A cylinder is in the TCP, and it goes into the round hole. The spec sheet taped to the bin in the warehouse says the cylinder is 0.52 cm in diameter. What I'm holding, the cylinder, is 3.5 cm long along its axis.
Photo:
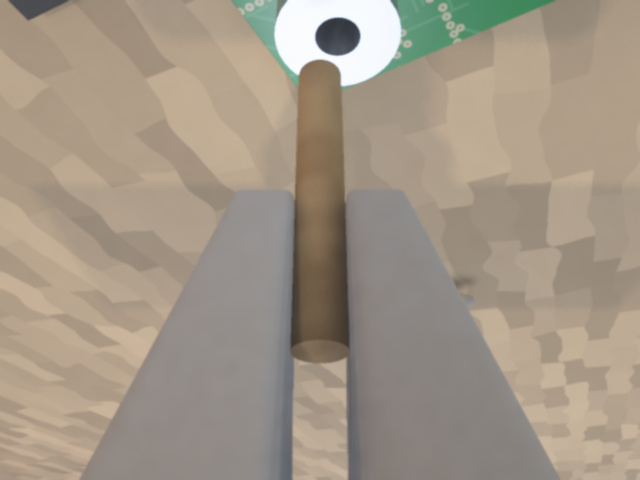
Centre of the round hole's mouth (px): [337, 37]
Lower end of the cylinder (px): [320, 76]
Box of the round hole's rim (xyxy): [314, 16, 361, 56]
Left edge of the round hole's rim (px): [314, 37]
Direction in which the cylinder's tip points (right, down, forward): [0.00, -0.83, 0.56]
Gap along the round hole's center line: 9.6 mm
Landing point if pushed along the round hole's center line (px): [320, 26]
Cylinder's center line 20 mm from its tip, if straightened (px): [320, 210]
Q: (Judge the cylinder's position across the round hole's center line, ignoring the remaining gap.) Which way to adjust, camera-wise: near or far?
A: Far.
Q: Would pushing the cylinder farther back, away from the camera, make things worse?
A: No
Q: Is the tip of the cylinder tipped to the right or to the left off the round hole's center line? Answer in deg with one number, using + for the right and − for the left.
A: 0
